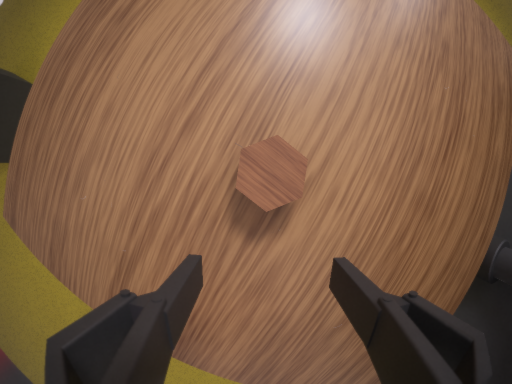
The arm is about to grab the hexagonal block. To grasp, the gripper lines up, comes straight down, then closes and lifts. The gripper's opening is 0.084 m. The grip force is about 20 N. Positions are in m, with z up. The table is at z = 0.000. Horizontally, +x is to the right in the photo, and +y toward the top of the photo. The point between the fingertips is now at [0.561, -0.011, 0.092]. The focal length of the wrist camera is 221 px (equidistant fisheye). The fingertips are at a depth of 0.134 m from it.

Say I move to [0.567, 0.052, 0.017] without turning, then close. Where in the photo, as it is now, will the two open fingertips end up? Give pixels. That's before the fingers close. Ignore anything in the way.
[225, 171] and [315, 174]

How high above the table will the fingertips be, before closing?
0.017 m

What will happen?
It's held firmly, and lifts cleanly.
